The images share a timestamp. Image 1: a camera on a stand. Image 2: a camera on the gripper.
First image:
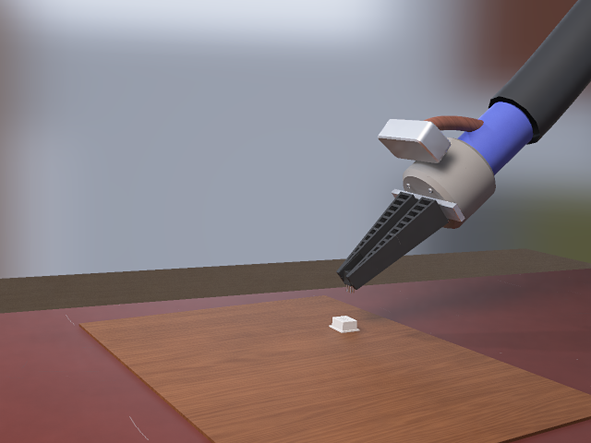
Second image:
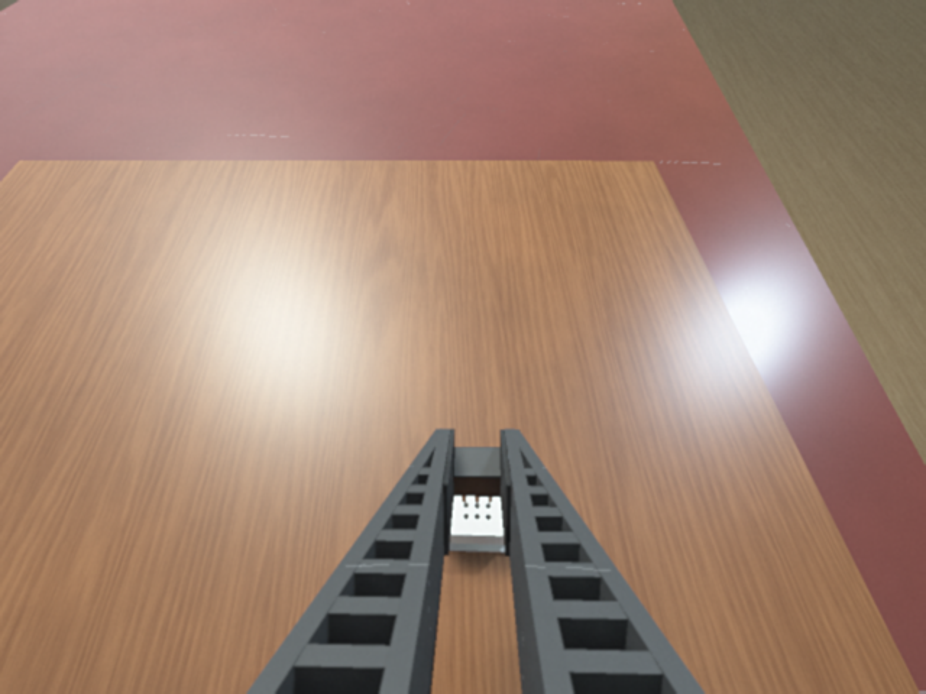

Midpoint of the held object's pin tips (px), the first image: (350, 292)
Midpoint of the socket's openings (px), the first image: (344, 318)
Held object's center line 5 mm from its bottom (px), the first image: (350, 286)
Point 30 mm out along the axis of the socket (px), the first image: (345, 287)
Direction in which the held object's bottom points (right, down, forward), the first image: [-0.03, 0.98, 0.19]
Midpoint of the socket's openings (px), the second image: (477, 511)
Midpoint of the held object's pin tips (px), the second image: (477, 493)
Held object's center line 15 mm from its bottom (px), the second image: (477, 469)
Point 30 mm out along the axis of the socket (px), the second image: (483, 473)
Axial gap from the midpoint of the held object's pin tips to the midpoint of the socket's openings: 25.5 mm
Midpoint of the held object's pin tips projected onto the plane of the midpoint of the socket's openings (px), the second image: (472, 524)
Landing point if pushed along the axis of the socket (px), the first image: (349, 318)
